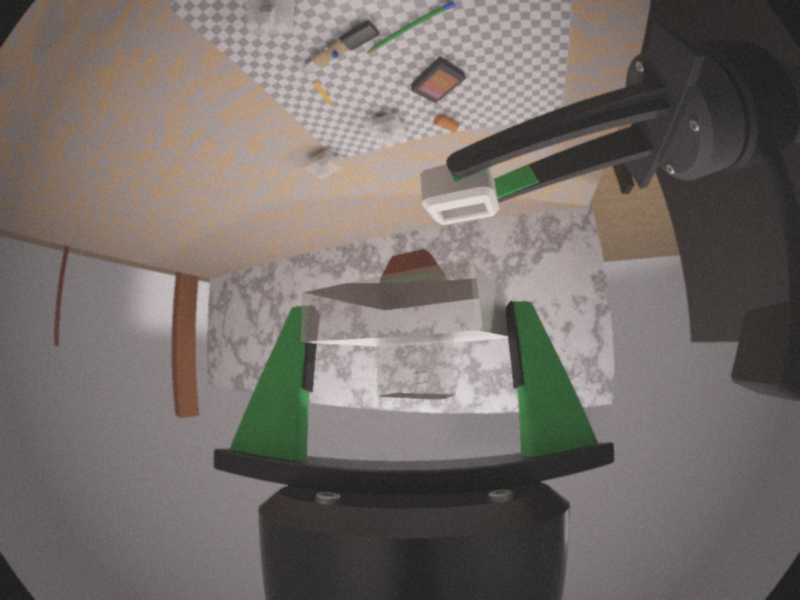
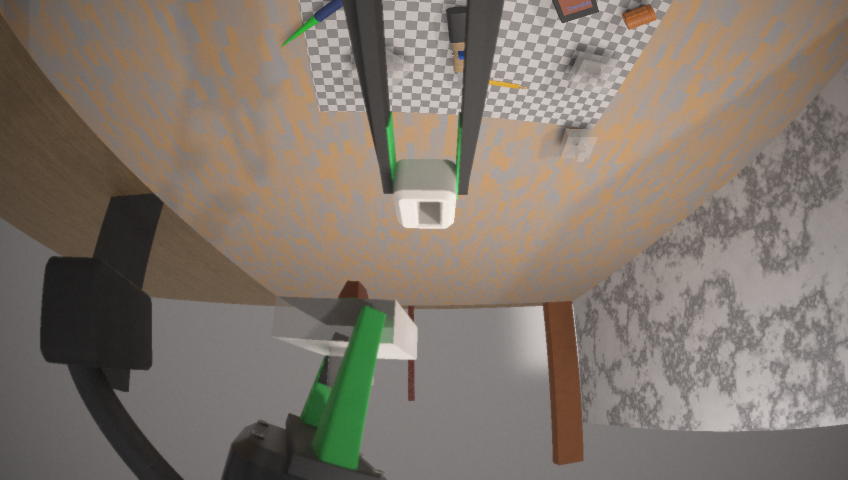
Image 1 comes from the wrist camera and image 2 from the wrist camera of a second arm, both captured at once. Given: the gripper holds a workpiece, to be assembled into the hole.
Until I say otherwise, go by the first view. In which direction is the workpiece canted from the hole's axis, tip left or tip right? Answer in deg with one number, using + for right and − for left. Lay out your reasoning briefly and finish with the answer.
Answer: Tip at (411, 254)
30 mm back along its center line: (415, 353)
If it were straight, that would be at (414, 353)
The difference has a component of 0.6 px right
At about 3.42 px/mm, that's 0.6 / 3.42 = 0.2 mm
Its tail end leans asin(0.2 / 30) = 0° that way
Answer: 0
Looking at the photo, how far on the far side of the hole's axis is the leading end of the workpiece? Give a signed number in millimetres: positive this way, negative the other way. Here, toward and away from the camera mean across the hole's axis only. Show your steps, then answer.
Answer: The first view: tip at (411, 254), hole at (463, 212)
The second view: tip at (357, 285), hole at (428, 215)
Let g be the gap along the axis, d the offset away from the first view's camera, and s the offset to the right in the first view
s ≈ -19.5 mm
In the first view it looks 11.1 mm out along the axis: 0.89 g + 0.46 d + 0.04 s = 11.1
In the second view it looks -27.9 mm across the axis (right is positive): 0.97 d + 0.24 s = -27.9
Solving: g = 25.7 mm, d = -23.9 mm
Answer: -23.9
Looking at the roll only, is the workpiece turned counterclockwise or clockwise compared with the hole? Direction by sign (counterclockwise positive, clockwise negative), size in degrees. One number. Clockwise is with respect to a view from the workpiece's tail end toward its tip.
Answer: 6
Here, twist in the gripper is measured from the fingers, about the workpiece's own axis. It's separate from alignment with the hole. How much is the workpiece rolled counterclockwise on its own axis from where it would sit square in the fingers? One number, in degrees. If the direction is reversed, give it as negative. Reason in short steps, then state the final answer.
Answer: Across its tip, its midline runs from (395, 258) to (427, 250)
Square in the fingers, that would run from (393, 255) to (429, 253)
So it's rolled about 28° counterclockwise
Answer: 28
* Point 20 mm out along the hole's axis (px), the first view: (468, 258)
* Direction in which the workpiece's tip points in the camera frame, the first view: [-0.03, -0.98, 0.19]
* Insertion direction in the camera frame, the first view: [-0.02, -0.98, 0.19]
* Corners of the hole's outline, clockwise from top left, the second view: (416, 202), (440, 202), (440, 226), (418, 225)
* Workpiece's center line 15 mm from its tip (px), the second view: (353, 321)
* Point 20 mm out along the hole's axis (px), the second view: (427, 263)
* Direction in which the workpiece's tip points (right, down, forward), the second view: [0.02, -0.91, 0.42]
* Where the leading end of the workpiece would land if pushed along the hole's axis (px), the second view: (363, 227)
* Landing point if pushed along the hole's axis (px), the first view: (408, 185)
